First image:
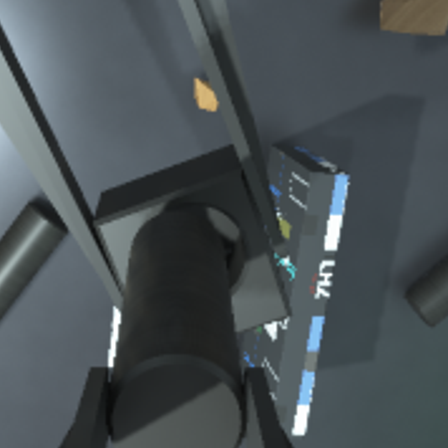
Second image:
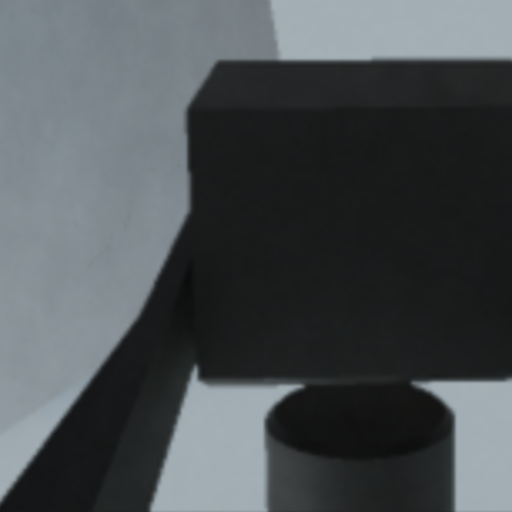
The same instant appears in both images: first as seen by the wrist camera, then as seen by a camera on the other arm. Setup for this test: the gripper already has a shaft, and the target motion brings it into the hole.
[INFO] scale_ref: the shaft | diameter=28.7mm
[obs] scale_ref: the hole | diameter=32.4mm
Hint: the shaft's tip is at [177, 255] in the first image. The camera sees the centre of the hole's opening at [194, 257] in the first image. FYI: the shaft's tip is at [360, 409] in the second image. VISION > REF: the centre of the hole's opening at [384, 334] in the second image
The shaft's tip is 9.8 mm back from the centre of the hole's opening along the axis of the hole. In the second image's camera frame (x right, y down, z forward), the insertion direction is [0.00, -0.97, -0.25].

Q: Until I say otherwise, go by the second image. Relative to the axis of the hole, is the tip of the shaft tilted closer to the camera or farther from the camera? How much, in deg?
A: 0 degrees
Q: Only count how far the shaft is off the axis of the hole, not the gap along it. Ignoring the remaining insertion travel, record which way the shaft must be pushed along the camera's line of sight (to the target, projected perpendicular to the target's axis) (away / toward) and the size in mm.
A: Away, 5.5 mm
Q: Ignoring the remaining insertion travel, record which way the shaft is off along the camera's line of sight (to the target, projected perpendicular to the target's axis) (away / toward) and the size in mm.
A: Toward, 5.5 mm
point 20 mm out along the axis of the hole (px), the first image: [195, 278]
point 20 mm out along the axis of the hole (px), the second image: [384, 455]
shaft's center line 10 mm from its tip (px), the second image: [360, 470]
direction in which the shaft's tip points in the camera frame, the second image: [0.00, -0.97, -0.25]
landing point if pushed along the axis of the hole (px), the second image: [359, 347]
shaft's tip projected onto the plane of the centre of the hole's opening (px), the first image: [177, 245]
